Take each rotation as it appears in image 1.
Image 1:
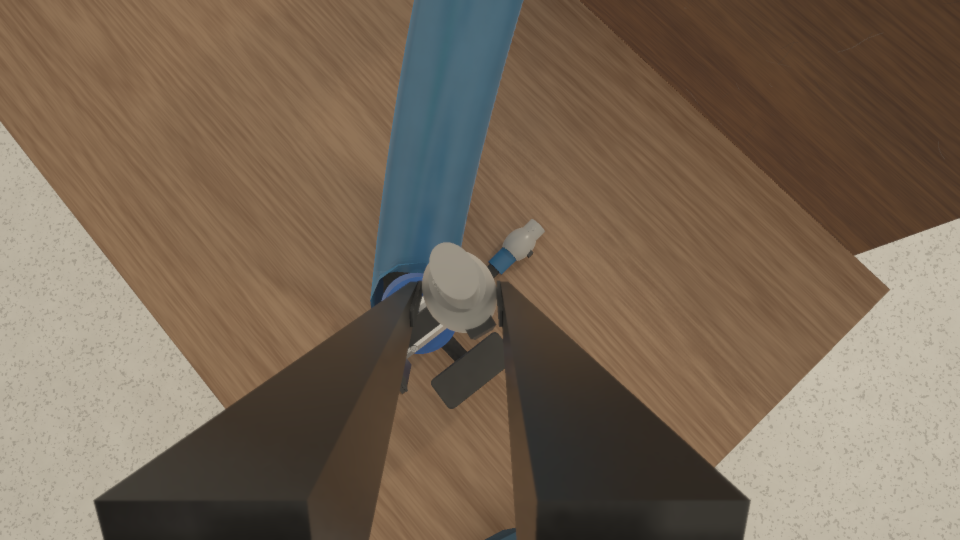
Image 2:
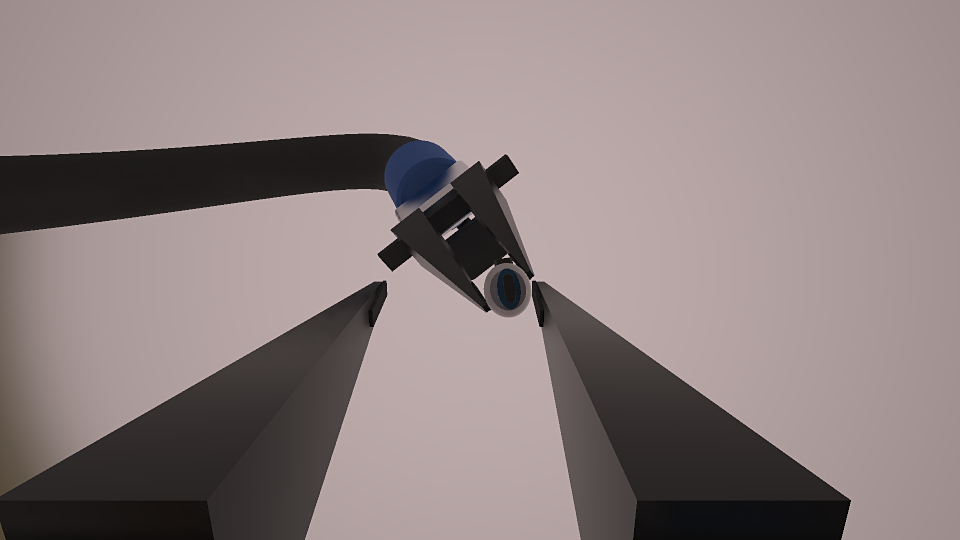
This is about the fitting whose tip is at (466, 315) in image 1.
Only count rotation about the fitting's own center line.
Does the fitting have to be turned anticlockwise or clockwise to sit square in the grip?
clockwise
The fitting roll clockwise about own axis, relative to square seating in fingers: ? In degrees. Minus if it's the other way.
-30
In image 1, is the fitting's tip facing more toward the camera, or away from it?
away
